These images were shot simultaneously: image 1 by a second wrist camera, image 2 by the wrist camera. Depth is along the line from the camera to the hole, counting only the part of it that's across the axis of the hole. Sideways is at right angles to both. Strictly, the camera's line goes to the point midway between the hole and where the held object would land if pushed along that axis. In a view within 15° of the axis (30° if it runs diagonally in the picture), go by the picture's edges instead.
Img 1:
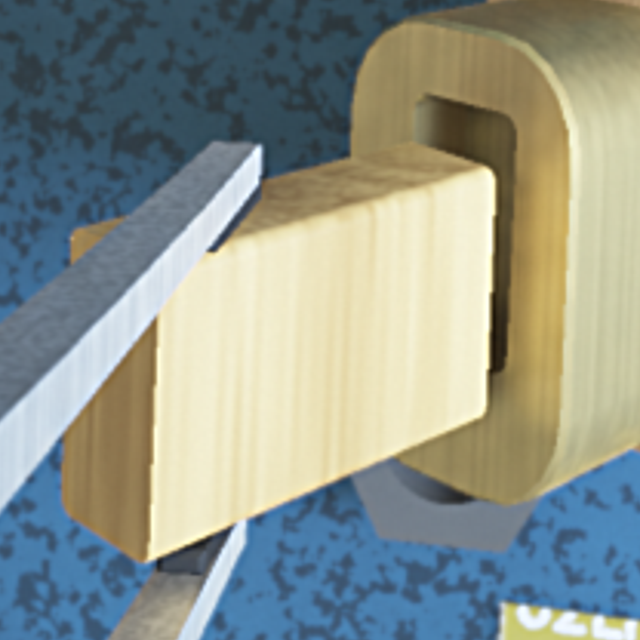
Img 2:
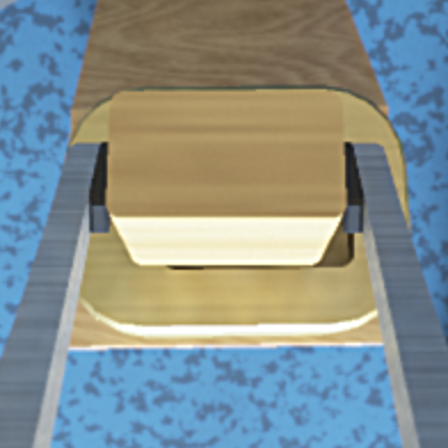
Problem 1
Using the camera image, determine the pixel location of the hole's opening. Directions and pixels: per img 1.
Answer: (459, 230)

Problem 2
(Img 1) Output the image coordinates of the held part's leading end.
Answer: (443, 276)

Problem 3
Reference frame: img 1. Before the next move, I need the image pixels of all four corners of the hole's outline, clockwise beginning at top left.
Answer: (415, 90), (517, 116), (505, 379), (404, 339)

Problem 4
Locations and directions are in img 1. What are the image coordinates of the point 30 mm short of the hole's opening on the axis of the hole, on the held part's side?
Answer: (215, 308)

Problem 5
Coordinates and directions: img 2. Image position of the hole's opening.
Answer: (256, 212)

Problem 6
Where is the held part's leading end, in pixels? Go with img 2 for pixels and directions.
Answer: (226, 211)

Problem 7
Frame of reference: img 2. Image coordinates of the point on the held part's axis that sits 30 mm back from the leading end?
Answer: (226, 167)

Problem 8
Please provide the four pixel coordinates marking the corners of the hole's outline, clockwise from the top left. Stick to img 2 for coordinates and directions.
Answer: (160, 159), (350, 157), (355, 267), (159, 269)

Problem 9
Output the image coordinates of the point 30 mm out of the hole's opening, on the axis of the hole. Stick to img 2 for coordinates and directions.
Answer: (268, 180)

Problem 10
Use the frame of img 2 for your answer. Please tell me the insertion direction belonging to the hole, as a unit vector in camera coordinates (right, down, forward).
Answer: [-0.02, 0.34, 0.94]

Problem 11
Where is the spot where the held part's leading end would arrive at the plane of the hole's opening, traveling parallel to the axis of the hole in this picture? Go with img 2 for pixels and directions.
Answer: (225, 213)

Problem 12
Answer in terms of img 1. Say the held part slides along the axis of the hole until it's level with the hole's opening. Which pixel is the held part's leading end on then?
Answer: (458, 271)

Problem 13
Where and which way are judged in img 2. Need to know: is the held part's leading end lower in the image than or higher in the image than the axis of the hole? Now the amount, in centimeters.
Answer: 0.0 cm

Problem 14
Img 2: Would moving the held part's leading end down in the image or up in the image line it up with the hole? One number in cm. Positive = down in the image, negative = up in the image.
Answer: 0.0

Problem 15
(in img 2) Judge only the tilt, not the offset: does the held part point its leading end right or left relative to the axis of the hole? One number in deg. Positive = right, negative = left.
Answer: 1.3

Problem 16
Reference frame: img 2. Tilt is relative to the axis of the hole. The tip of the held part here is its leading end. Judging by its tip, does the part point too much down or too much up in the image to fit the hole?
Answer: down

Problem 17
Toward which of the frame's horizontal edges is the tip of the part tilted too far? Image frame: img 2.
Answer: Toward the bottom edge

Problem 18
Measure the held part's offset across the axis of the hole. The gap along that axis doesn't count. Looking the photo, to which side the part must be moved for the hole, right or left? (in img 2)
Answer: Right

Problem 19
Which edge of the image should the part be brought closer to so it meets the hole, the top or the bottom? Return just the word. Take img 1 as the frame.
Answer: top
